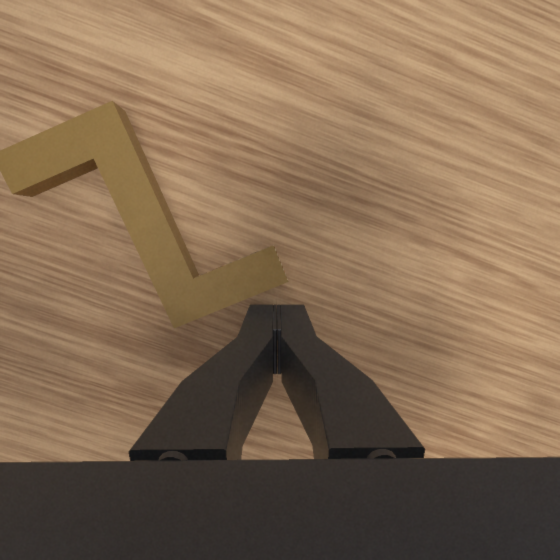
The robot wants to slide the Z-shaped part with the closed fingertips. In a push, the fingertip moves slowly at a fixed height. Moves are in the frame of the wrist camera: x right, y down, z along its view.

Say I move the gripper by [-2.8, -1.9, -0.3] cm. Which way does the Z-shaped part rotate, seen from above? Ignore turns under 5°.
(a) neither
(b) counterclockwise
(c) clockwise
a

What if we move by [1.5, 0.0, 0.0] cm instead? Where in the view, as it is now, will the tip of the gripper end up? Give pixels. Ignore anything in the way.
[314, 324]

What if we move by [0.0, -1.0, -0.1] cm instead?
[277, 299]
